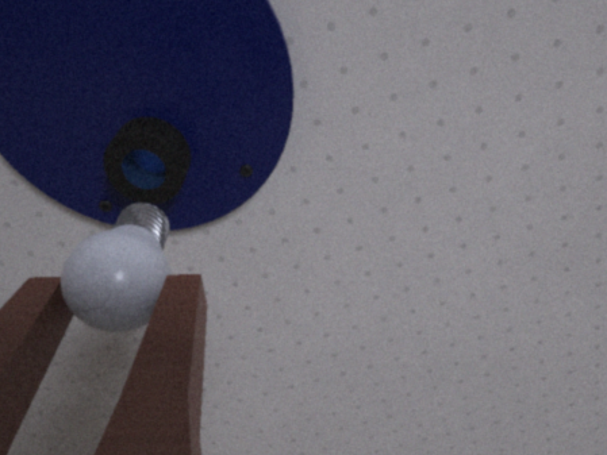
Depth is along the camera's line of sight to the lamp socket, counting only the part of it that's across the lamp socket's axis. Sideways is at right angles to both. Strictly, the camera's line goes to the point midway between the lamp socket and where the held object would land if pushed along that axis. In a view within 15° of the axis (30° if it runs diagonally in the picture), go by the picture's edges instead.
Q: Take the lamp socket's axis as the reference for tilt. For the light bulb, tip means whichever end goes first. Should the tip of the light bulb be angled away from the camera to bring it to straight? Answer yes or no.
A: no
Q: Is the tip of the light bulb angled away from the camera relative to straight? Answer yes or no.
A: yes
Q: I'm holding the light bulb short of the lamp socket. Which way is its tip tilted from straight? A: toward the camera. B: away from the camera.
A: B
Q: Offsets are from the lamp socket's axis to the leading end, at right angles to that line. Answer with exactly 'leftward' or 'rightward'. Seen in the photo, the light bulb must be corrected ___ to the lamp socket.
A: leftward
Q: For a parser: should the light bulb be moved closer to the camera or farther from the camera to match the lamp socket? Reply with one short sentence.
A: It should be moved farther from the camera.
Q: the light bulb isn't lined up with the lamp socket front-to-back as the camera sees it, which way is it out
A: forward, toward the camera
